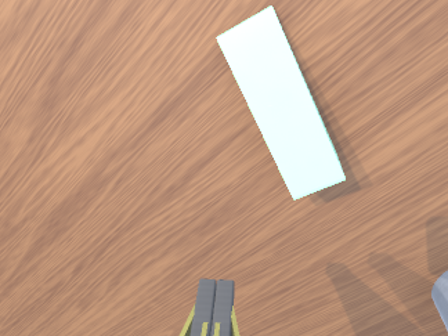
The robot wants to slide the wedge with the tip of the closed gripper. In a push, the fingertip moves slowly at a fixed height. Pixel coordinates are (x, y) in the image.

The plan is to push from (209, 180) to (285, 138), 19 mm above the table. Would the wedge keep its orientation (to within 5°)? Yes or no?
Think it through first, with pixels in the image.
In the image, it goes mostly right.
The center of mass is at (292, 126). Projected to the push's height, it's at (294, 133).
The push's line passes through the center of mass.
Pushing right, through the center of mass, slides it with almost no turn.
Answer: Yes
